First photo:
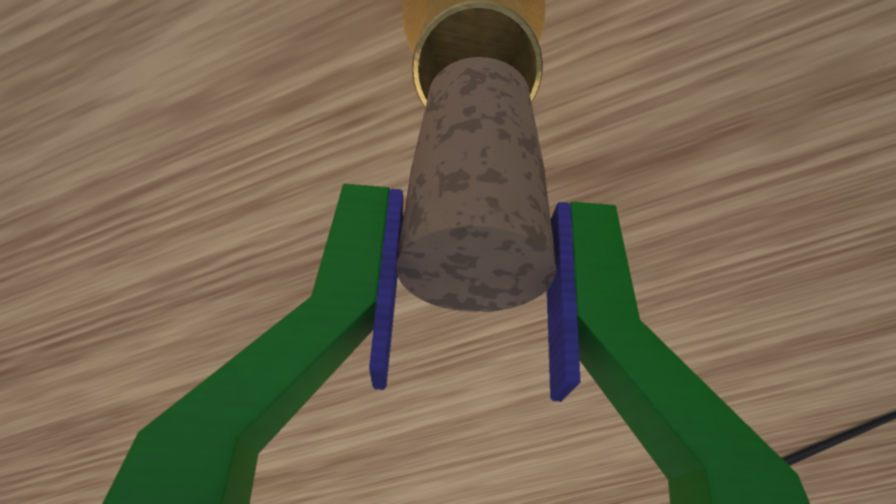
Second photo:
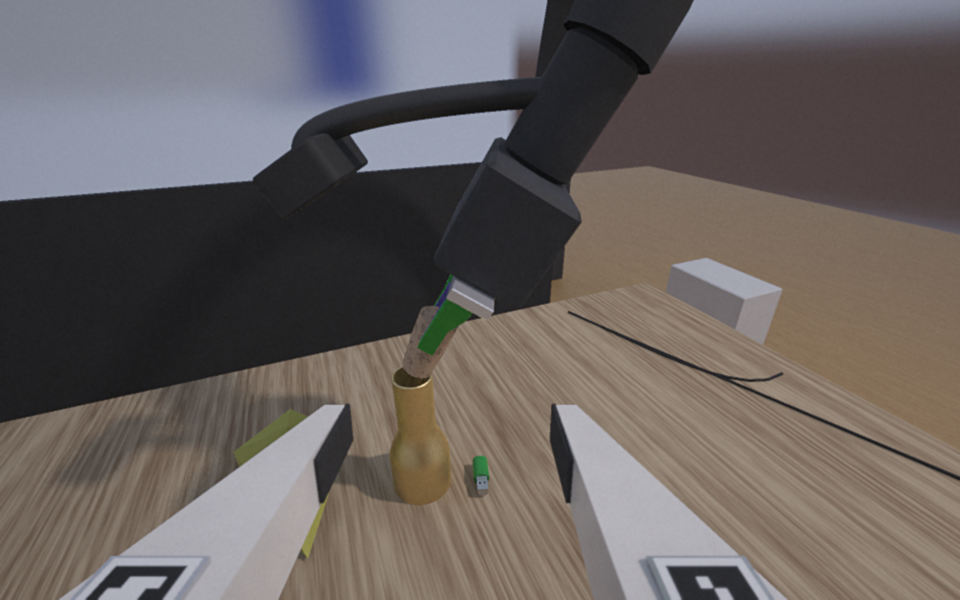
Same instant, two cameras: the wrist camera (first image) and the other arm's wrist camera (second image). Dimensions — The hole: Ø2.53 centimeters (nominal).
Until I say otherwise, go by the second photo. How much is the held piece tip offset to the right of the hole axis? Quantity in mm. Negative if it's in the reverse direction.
4.1
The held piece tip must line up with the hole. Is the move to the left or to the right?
Left
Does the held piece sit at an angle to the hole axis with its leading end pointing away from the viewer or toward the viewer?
Away
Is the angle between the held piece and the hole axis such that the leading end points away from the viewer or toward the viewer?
Away
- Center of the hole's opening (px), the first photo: (477, 71)
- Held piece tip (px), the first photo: (478, 99)
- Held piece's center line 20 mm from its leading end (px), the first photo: (477, 171)
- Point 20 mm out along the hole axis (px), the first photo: (478, 98)
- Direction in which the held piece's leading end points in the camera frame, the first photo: [0.04, -0.82, 0.56]
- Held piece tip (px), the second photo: (417, 367)
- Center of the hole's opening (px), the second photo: (411, 375)
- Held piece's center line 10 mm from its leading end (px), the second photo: (422, 356)
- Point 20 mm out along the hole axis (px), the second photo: (409, 351)
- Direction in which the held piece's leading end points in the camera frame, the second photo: [-0.40, 0.81, 0.43]
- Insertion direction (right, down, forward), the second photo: [0.01, 0.89, 0.46]
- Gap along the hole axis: 6.6 mm
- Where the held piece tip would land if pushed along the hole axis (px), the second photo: (417, 375)
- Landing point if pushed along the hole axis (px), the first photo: (478, 90)
